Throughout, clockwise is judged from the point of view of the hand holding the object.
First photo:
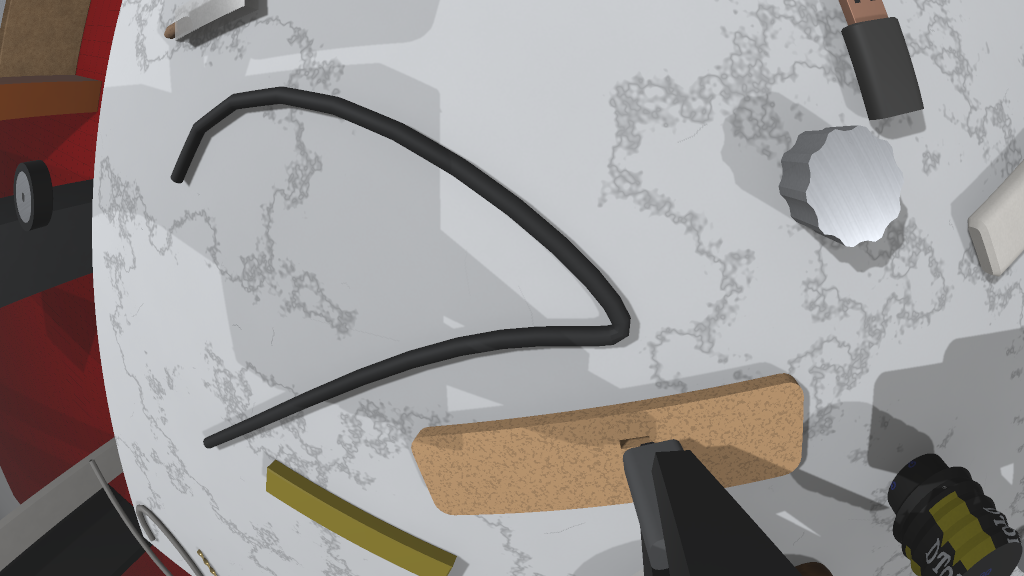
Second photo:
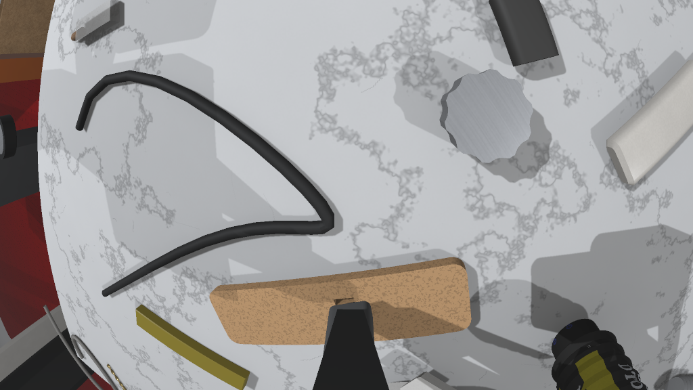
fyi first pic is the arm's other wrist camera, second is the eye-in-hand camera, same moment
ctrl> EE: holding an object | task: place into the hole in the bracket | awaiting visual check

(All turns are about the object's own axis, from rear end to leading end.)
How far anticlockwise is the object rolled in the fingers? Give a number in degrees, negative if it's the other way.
13
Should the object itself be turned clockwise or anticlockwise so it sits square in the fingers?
Clockwise
